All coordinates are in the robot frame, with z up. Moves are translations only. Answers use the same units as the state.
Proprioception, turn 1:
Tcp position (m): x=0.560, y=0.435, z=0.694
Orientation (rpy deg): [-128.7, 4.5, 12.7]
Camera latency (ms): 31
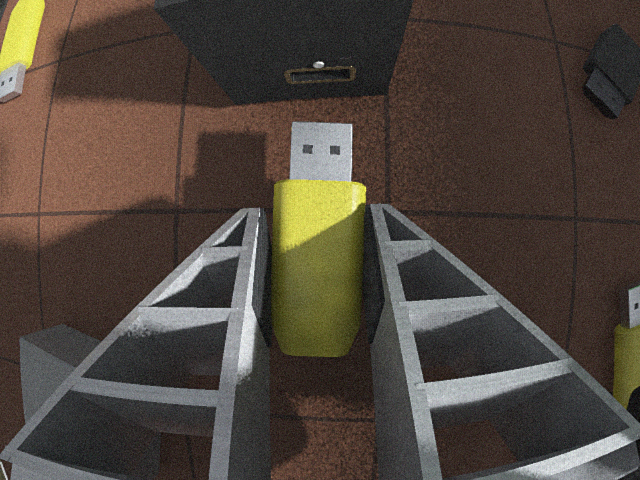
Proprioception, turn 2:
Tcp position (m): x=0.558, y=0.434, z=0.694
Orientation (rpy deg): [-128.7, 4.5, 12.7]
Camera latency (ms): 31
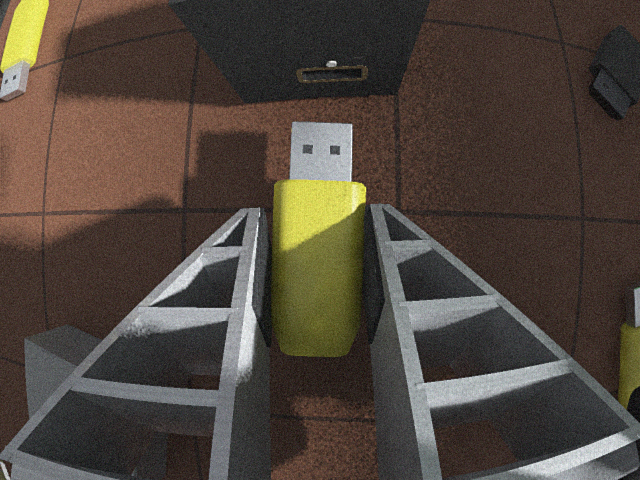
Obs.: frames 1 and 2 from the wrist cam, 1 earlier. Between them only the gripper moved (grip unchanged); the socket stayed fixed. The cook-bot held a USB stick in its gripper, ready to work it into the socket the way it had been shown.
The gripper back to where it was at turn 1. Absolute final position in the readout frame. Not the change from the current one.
x=0.560, y=0.435, z=0.694
